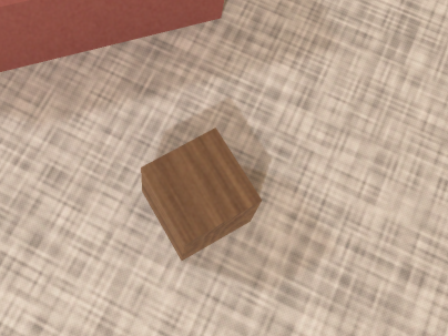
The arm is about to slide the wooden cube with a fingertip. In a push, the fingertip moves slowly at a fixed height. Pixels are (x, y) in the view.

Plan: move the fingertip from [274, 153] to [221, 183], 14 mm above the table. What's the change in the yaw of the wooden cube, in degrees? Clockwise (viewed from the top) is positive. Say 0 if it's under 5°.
0
